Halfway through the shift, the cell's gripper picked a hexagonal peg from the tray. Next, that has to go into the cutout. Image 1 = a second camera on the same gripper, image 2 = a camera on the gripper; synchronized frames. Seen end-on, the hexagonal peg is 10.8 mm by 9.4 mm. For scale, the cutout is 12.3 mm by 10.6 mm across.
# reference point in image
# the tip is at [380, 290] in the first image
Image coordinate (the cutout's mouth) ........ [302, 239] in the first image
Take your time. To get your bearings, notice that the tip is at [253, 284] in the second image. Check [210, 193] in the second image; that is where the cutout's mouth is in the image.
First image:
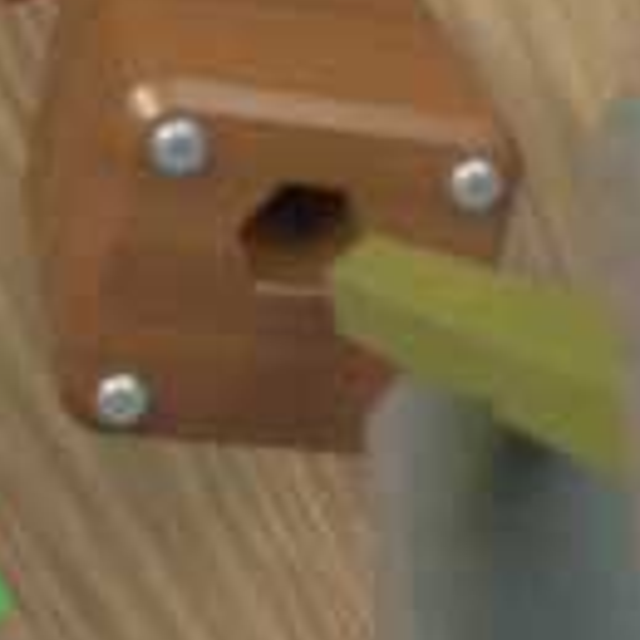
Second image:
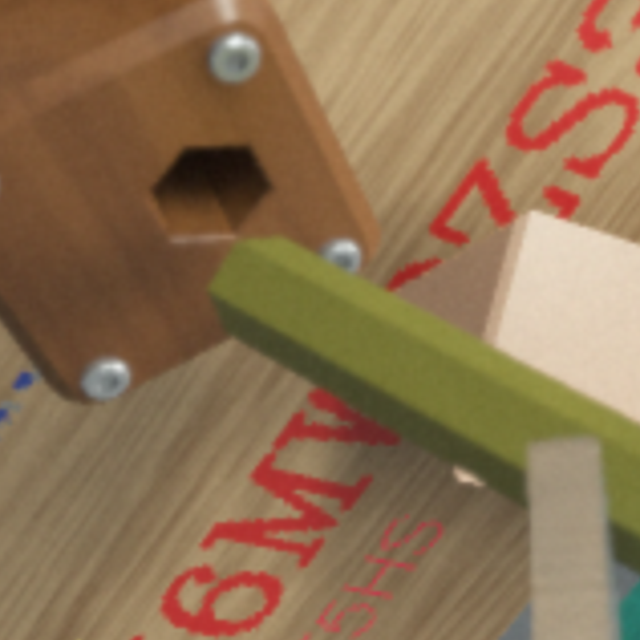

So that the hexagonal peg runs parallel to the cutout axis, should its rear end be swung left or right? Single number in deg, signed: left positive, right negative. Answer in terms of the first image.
9
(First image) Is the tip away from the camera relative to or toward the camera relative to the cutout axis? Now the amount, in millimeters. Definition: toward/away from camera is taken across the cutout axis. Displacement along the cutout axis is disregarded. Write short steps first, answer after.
The first image: tip at [380, 290], cutout at [302, 239]
The second image: tip at [253, 284], cutout at [210, 193]
Let g be the gap along the axis, d the offset away from the first image's camera, and s the offset to the right in the first image
s ≈ 4.8 mm
In the first image it looks 7.0 mm out along the axis: 0.5 g + 0.87 d - 0.02 s = 7.0
In the second image it looks -0.1 mm across the axis (right is positive): -0.8 d + 0.59 s = -0.1
Solving: g = 7.8 mm, d = 3.7 mm
Final answer: away, 3.7 mm
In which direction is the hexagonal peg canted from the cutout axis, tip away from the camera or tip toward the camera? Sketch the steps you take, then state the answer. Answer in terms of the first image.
Tip at [380, 290]
50 mm back along its center line: [543, 357]
If it were straight, that would be at [532, 627]
The difference has a component of 206.3 px toward the camera
At about 11.37 px/mm, that's 206.3 / 11.37 = 18.1 mm
Its rear end leans asin(18.1 / 50) = 21° that way, so its tip points away from the camera
Final answer: away
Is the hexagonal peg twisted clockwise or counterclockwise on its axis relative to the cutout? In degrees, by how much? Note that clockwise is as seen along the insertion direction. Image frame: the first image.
clockwise, 8°
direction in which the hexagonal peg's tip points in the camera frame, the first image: [-0.27, -0.01, 0.96]
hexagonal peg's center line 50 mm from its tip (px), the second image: [624, 488]
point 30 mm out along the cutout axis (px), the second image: [308, 391]
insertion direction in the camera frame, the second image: [-0.44, -0.62, 0.65]
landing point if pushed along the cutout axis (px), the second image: [230, 237]
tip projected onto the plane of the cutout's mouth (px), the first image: [362, 250]
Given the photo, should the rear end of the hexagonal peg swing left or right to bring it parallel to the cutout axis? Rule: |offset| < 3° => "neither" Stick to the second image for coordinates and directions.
left
